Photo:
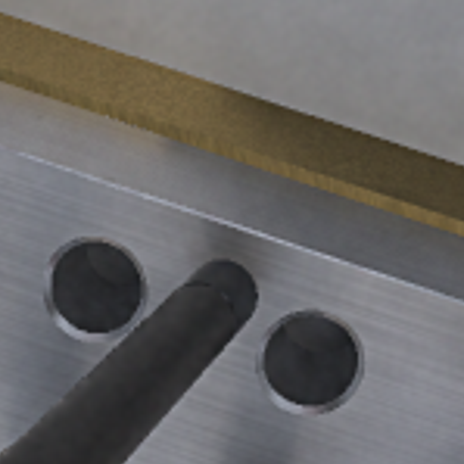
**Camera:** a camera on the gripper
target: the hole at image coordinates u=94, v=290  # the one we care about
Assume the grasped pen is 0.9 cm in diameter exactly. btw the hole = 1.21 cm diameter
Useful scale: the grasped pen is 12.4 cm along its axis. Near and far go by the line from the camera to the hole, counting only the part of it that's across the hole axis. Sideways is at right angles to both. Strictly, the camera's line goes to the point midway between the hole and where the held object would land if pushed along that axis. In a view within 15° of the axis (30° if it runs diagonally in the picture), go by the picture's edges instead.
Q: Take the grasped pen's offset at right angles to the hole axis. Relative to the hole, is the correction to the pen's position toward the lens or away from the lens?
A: Away from the lens
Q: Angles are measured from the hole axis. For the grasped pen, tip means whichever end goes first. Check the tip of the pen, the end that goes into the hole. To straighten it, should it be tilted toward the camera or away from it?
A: Away from it
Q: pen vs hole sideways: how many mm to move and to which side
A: 14.4 mm, left
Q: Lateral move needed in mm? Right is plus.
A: -14.4 mm
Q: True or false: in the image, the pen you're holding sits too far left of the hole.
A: False
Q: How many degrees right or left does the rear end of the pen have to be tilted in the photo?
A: 7° right.
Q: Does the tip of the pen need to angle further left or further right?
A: Further left
